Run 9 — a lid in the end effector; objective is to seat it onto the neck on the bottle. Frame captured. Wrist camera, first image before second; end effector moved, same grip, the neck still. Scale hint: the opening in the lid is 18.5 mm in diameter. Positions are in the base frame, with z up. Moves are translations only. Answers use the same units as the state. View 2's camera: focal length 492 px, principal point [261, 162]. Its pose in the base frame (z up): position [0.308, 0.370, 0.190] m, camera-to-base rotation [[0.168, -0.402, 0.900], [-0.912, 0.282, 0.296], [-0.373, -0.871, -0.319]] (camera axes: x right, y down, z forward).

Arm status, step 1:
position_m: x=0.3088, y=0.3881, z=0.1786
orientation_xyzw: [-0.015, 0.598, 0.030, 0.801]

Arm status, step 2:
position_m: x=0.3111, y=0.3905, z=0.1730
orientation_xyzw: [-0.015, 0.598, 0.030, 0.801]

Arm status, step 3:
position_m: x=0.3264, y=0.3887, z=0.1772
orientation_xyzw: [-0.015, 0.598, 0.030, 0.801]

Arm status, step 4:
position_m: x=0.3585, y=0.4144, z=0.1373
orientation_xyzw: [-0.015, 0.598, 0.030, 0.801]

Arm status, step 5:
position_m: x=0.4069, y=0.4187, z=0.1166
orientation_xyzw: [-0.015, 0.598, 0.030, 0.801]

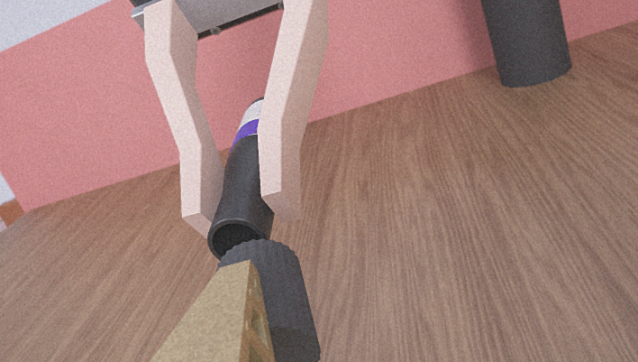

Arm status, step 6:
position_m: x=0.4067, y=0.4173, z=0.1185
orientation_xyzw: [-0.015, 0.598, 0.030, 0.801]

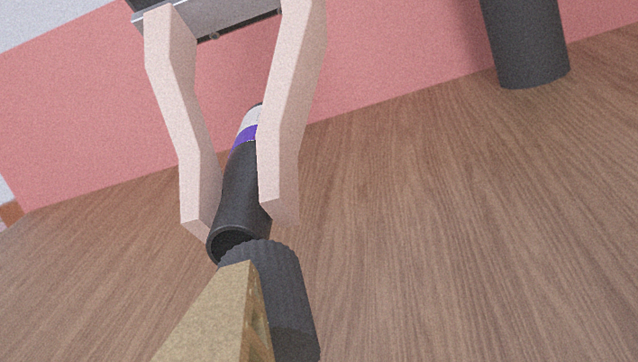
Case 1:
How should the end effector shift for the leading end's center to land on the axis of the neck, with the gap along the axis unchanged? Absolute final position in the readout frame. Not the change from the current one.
x=0.4062, y=0.4233, z=0.1232

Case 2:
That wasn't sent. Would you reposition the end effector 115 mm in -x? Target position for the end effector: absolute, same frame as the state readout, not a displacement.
x=0.2917, y=0.4173, z=0.1185

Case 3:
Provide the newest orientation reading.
[-0.015, 0.598, 0.030, 0.801]
